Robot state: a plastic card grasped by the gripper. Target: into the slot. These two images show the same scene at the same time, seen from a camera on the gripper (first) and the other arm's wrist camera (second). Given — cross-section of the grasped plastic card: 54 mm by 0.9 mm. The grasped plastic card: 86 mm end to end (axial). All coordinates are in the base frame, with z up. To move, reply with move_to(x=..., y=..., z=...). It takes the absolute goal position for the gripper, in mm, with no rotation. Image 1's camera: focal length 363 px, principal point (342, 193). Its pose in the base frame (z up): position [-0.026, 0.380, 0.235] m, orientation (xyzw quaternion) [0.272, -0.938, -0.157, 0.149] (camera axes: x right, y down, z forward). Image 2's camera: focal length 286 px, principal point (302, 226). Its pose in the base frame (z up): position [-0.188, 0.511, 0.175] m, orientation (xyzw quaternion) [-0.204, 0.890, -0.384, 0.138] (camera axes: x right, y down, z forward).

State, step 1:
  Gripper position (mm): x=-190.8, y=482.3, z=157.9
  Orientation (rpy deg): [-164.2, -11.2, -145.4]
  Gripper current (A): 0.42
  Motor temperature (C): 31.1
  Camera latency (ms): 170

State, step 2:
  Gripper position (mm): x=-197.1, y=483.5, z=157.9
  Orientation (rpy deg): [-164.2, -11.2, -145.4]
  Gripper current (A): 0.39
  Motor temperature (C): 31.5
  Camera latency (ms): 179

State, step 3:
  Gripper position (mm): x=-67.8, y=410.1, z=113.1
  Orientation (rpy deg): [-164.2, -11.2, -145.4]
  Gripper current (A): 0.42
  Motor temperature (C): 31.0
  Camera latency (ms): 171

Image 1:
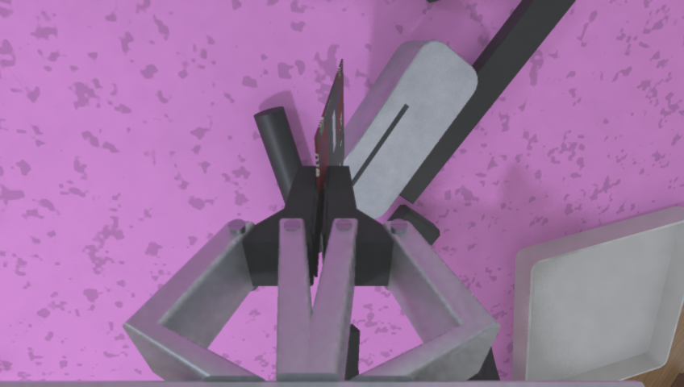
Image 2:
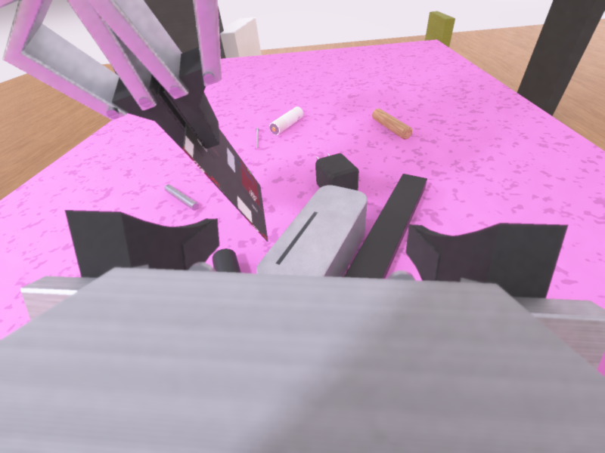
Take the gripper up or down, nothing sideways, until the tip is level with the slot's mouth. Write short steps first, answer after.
Now at x=-67.8, y=410.1, z=113.1
Move by x=0.0, y=0.0, z=-8.2
x: -67.8 + 0.0 = -67.8
y: 410.1 + 0.0 = 410.1
z: 113.1 - 8.2 = 104.9
=> move_to(x=-67.8, y=410.1, z=104.9)
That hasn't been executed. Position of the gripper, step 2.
x=-197.1, y=483.5, z=157.9
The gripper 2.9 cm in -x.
move_to(x=-96.8, y=410.1, z=113.1)
